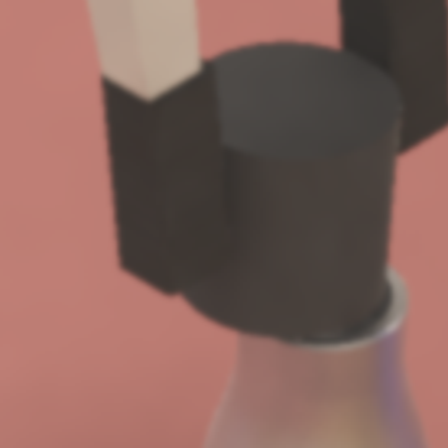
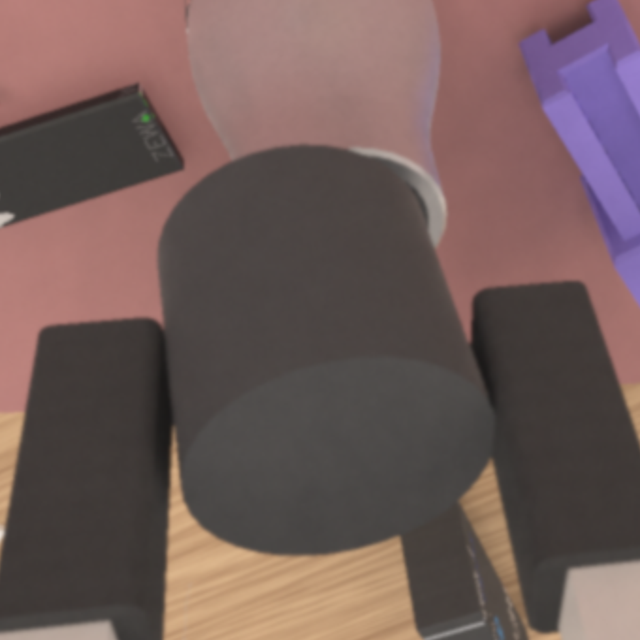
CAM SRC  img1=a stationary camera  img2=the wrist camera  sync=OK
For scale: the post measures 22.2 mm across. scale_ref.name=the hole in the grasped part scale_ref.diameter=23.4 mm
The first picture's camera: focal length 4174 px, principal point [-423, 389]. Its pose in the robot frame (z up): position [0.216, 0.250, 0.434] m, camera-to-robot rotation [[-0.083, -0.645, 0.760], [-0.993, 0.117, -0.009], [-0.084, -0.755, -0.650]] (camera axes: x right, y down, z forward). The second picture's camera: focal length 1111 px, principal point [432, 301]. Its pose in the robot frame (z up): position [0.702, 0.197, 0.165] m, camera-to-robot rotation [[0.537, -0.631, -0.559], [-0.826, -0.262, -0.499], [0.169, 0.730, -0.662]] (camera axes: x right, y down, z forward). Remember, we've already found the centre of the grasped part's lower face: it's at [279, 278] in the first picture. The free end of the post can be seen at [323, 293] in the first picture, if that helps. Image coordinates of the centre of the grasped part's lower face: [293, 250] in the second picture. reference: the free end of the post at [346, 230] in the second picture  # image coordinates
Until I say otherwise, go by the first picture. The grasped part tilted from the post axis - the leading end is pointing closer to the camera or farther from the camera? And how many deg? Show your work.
If it were straight, the grasped part would be seen about 51° from end-on
It's seen about 55° from end-on
Its tail end leans 55 - 51 = 4° farther from the camera, so its leading end points closer to the camera
So: closer, 4°

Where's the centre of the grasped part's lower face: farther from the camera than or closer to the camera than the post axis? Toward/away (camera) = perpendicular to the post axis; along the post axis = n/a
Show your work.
The first picture: leading end at [279, 278], post at [323, 293]
The second picture: leading end at [293, 250], post at [346, 230]
Let g be the gap along the axis, d the offset away from the first picture's camera, and s the offset to the right in the first picture
s ≈ -5.8 mm
In the first picture it looks 1.8 mm out along the axis: 0.77 g + 0.64 d = 1.8
In the second picture it looks 1.1 mm out along the axis: 0.7 g - 0.46 d + 0.55 s = 1.1
Solving: g = 4.5 mm, d = -2.5 mm
So: closer

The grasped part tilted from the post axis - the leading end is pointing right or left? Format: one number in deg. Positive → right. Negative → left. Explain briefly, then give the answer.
Leading end at [279, 278]
20 mm back along its center line: [287, 150]
If it were straight, that would be at [283, 157]
The difference has a component of 4.2 px right
At about 7.94 px/mm, that's 4.2 / 7.94 = 0.5 mm
Its tail end leans asin(0.5 / 20) = 1° that way, so its leading end points left
So: -1
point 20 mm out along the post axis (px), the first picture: [328, 173]
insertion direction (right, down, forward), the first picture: [0.08, 0.76, 0.65]
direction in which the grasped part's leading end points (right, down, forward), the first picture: [0.05, 0.80, 0.60]
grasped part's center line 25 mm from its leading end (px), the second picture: [337, 440]
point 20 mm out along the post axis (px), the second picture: [371, 373]
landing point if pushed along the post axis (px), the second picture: [290, 220]
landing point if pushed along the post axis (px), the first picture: [278, 304]

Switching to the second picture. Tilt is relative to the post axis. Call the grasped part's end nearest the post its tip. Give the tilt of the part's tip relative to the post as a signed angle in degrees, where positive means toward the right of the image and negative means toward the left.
-4°

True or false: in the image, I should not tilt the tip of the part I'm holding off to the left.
True

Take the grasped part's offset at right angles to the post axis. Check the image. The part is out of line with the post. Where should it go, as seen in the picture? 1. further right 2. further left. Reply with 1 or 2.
1

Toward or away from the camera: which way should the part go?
Away from the camera

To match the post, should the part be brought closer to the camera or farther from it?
Farther
